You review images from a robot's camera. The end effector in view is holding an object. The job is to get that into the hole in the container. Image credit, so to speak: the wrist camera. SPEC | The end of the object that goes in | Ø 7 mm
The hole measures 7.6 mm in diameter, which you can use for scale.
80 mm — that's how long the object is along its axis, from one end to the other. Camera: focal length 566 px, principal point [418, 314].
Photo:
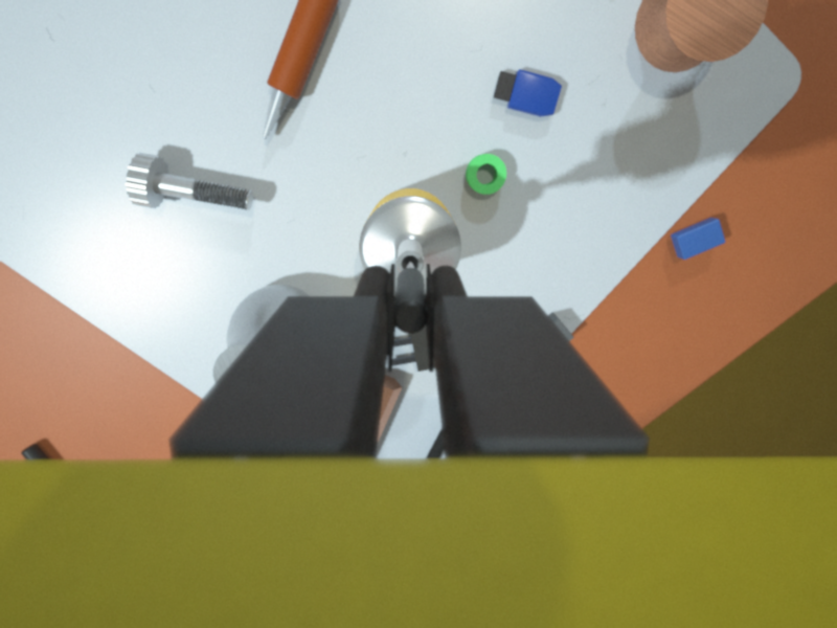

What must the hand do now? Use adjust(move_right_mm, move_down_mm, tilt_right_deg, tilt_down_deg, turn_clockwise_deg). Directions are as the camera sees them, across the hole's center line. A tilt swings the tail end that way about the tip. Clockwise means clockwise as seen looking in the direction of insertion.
adjust(-0.1, 0.1, 0, 0, 0)
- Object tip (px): [410, 263]
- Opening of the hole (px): [410, 264]
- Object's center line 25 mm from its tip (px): [410, 276]
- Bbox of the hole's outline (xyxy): [401, 255, 419, 272]
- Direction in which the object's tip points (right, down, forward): [-0.01, -0.28, 0.96]
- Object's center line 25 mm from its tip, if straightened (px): [410, 276]
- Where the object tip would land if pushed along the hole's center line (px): [410, 263]
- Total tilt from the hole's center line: 0°
